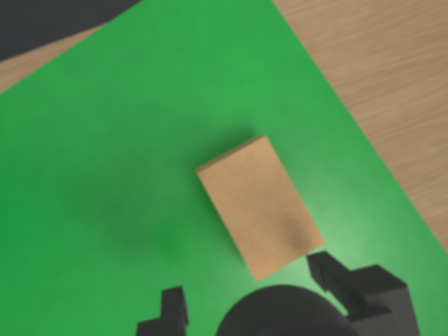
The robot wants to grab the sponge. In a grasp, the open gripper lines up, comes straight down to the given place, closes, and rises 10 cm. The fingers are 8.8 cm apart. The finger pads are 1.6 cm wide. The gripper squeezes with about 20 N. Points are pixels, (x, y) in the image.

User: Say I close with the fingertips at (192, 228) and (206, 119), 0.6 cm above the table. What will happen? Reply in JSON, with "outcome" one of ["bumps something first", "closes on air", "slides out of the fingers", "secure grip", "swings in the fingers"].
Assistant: {"outcome": "slides out of the fingers"}
